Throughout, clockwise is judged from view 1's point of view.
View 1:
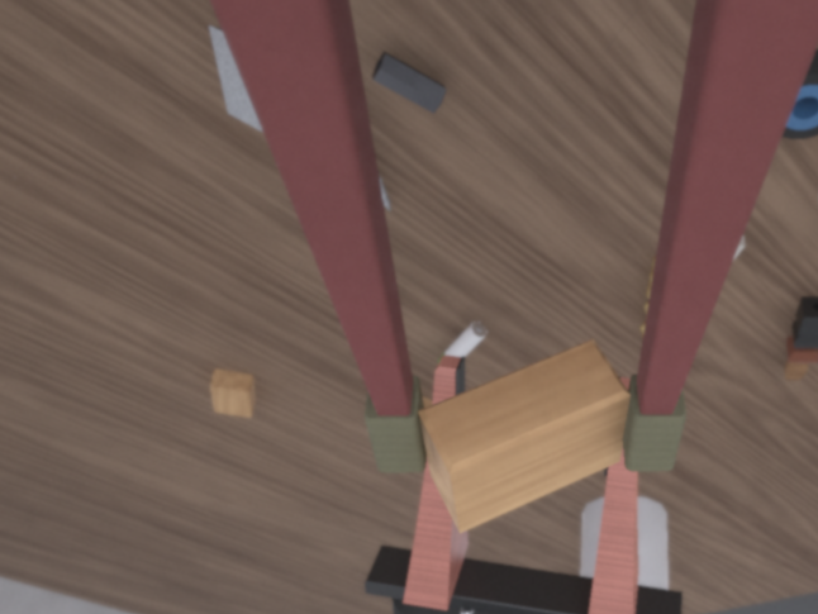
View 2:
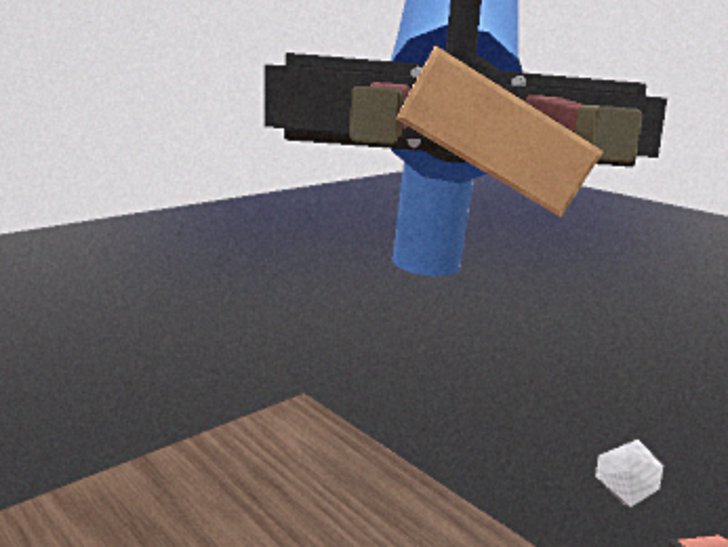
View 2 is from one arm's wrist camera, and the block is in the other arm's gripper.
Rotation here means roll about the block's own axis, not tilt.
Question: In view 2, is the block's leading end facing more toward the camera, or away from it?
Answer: toward

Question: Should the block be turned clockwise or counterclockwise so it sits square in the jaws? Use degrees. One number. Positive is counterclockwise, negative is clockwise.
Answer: -26

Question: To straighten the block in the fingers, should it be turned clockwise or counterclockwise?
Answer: clockwise
